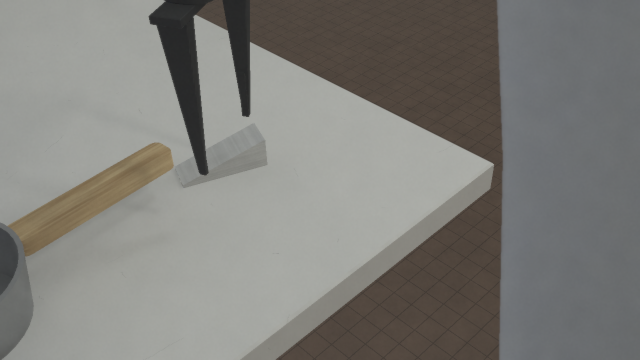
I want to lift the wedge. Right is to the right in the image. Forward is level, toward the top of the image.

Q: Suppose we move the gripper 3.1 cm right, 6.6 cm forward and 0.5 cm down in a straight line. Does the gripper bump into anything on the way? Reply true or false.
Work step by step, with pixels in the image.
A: Path of the gripper's tip: (226, 143) to (272, 100)
Height above the table: 4.9 cm to 4.4 cm
Nothing is in the way.
Answer: false
